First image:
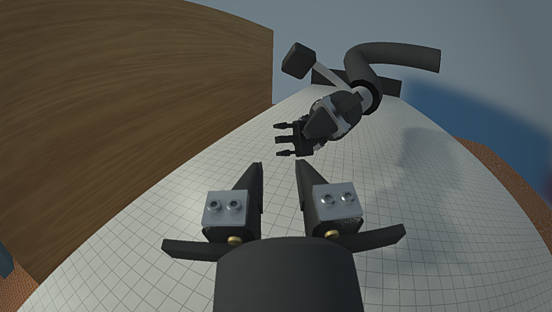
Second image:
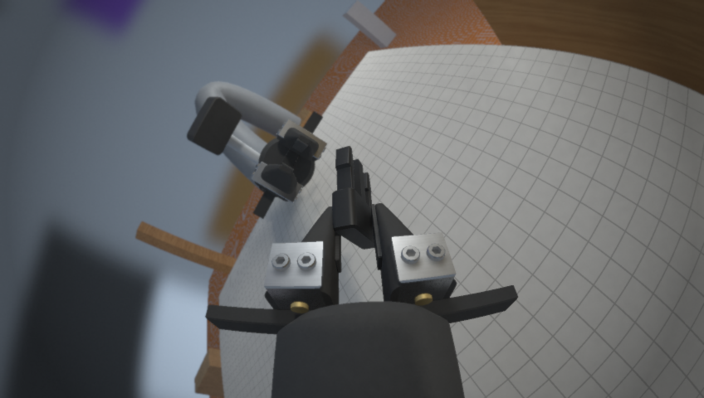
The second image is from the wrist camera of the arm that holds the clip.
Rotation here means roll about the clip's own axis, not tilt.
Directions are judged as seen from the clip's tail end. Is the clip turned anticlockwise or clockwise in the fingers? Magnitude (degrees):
19° anticlockwise
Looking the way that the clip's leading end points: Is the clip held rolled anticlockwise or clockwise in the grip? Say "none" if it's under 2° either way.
Anticlockwise
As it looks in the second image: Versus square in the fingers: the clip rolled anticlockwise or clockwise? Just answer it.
Anticlockwise
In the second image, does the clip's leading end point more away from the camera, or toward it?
Away
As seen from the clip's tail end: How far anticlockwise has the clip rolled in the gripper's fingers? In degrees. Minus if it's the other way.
19
